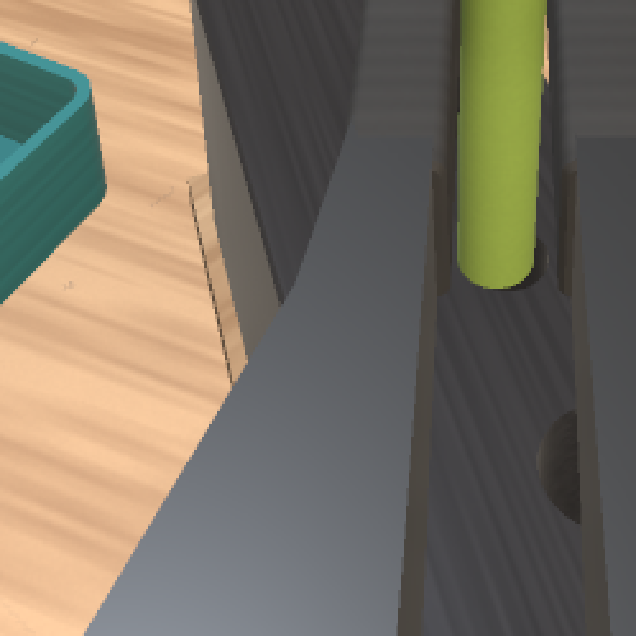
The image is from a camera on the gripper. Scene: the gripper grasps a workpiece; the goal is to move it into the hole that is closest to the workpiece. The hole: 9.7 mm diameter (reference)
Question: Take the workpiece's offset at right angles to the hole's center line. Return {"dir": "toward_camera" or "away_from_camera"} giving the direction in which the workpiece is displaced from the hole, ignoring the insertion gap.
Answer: {"dir": "toward_camera"}

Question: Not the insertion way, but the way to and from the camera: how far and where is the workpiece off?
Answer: 4.3 mm too close to the camera

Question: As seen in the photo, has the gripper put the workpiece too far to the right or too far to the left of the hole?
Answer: It has put it too far to the left.
